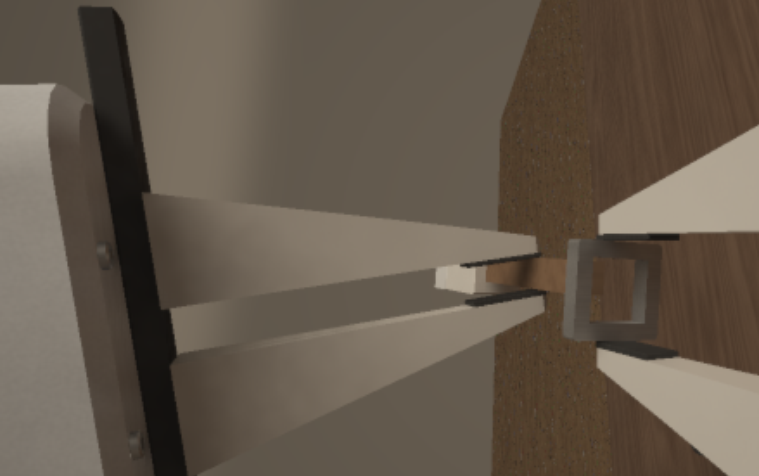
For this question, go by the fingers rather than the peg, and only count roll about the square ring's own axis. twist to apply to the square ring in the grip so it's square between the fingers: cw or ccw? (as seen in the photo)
ccw
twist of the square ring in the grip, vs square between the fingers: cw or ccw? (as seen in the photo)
cw
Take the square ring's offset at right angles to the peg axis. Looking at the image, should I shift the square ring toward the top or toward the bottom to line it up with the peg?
Shift it toward the top of the image.
